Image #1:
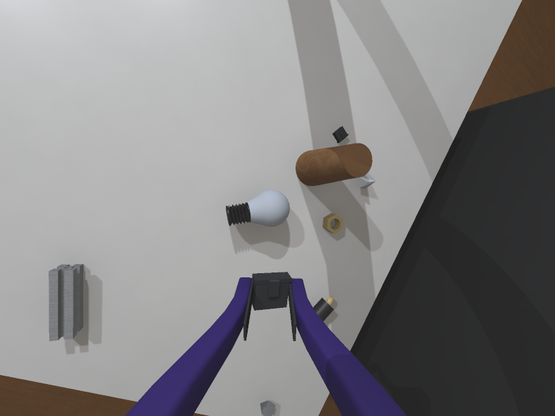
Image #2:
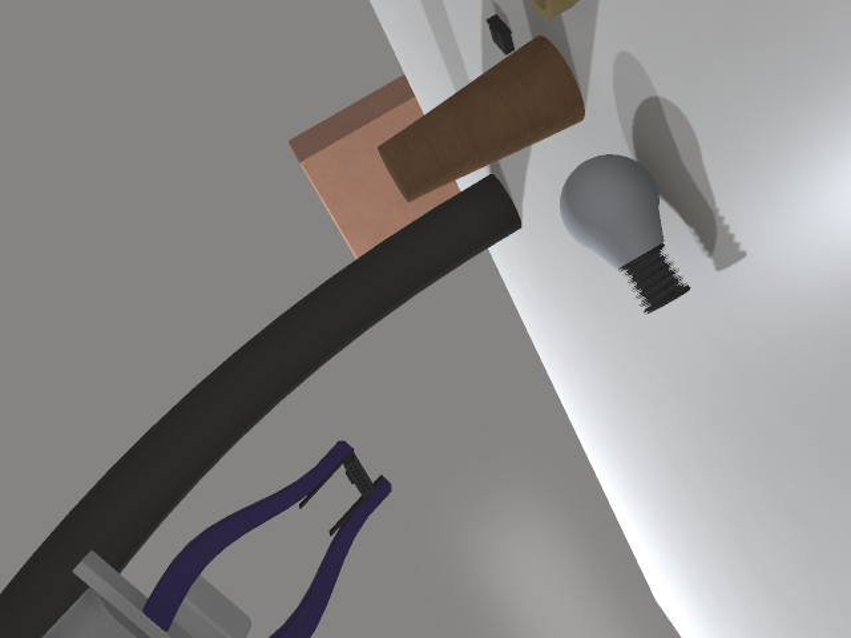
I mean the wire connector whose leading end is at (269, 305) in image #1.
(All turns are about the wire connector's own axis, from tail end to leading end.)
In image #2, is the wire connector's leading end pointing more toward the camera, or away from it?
toward
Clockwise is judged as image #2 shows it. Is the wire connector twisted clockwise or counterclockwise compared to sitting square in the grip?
clockwise
